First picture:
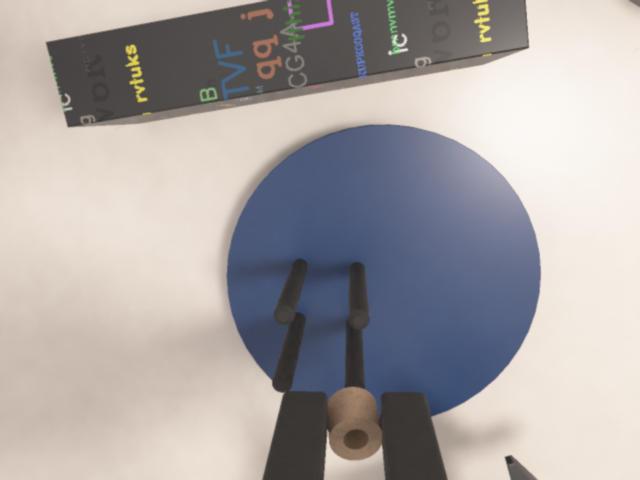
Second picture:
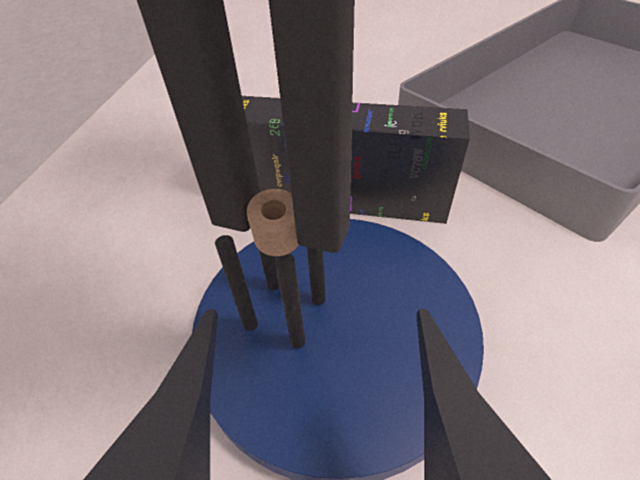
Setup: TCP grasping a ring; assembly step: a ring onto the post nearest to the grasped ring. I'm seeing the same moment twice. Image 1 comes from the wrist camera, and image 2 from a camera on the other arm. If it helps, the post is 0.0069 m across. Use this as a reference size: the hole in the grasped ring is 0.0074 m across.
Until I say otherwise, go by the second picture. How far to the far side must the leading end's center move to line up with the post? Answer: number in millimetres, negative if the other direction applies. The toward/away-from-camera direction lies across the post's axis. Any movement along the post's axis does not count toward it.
-0.6

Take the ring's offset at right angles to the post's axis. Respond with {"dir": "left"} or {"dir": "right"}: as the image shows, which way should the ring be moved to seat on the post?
{"dir": "right"}

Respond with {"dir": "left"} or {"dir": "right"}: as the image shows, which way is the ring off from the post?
{"dir": "left"}

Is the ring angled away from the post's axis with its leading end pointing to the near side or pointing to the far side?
Far side

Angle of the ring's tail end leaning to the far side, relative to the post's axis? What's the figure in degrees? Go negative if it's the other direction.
-10
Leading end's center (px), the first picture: (351, 407)
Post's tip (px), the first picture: (354, 390)
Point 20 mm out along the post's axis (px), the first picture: (355, 424)
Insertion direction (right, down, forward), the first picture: [0.06, -0.23, 0.97]
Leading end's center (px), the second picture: (277, 235)
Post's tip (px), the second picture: (284, 257)
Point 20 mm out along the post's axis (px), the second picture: (277, 215)
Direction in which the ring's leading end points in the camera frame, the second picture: [0.01, 0.52, 0.86]
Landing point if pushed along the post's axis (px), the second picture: (281, 256)
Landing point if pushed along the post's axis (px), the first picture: (351, 390)

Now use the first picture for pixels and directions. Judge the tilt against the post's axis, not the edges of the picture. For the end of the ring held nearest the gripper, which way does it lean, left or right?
right

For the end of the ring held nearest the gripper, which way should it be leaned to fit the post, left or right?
left
